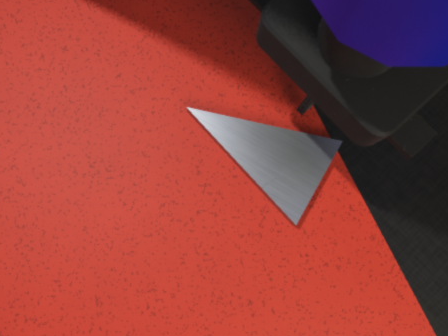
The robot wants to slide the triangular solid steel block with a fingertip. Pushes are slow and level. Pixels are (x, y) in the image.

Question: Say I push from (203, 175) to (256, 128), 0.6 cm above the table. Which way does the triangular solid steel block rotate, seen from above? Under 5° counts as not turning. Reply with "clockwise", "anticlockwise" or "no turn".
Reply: clockwise
